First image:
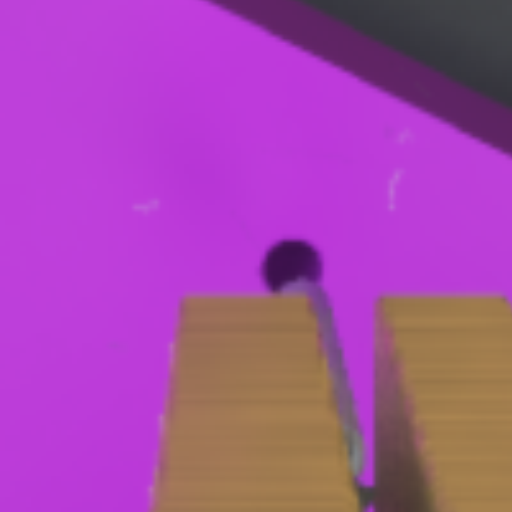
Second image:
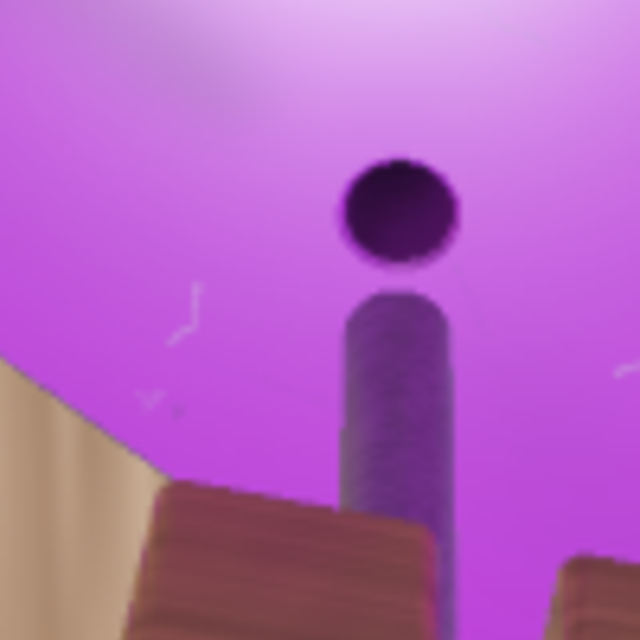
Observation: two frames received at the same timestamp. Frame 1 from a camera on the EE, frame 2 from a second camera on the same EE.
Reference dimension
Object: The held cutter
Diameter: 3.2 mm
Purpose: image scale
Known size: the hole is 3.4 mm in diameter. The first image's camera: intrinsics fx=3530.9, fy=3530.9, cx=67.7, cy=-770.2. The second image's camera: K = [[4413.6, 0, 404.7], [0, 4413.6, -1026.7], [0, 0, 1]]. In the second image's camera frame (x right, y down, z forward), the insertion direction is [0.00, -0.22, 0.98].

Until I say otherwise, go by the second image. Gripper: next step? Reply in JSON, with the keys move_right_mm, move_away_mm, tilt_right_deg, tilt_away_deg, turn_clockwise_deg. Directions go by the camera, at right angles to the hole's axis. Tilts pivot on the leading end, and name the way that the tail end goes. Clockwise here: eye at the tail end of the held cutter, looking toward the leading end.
{"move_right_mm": 0.1, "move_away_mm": -0.1, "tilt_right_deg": 0, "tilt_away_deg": 0, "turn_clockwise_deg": 0}
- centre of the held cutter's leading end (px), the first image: (301, 306)
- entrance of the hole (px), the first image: (293, 271)
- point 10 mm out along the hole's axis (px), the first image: (304, 325)
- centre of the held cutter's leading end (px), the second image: (397, 333)
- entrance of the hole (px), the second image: (399, 215)
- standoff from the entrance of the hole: 7.0 mm
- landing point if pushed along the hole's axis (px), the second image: (397, 217)
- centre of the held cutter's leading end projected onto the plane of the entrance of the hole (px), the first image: (294, 269)
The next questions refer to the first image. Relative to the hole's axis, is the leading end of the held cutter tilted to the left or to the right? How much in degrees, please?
Can't tell exactly from this view: probably between 11 degrees left and 18 degrees right. A closer look or another angle would help.
